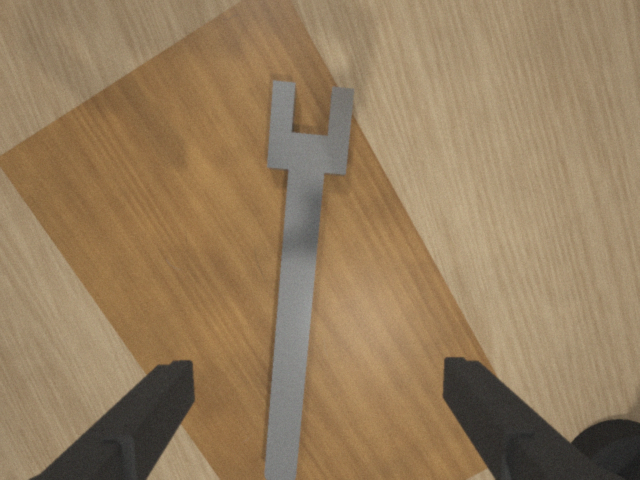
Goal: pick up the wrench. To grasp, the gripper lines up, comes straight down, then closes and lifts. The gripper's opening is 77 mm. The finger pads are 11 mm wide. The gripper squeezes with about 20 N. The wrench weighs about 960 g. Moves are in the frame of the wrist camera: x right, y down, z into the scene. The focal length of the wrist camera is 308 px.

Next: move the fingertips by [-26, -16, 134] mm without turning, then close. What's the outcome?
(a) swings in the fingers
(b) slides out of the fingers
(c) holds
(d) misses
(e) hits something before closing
c

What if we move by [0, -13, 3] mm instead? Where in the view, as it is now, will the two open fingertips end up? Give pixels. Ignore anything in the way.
[198, 336] and [438, 333]

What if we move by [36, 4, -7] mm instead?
[311, 406] and [578, 403]
